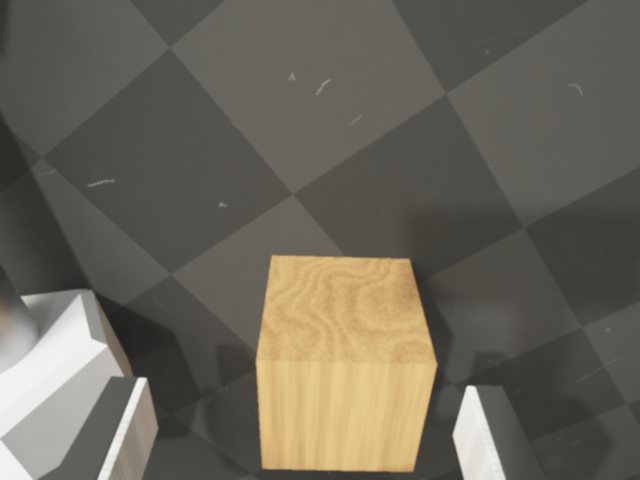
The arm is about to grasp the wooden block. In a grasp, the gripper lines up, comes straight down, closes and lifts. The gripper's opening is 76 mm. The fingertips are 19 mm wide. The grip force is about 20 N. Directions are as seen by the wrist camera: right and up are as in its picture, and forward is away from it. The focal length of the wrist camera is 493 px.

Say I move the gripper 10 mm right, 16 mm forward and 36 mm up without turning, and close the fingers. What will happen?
It's held firmly, and lifts cleanly.

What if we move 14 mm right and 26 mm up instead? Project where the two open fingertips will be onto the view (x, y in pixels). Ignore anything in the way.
[211, 298] and [517, 307]

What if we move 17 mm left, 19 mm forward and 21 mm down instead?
[116, 452] and [381, 459]

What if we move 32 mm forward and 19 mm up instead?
[187, 308] and [430, 315]

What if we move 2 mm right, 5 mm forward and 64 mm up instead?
[167, 148] and [460, 158]

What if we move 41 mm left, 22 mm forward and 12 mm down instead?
[39, 419] and [300, 426]

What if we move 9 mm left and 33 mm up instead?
[115, 271] and [422, 280]

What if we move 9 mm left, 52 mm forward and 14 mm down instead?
[178, 394] and [392, 399]
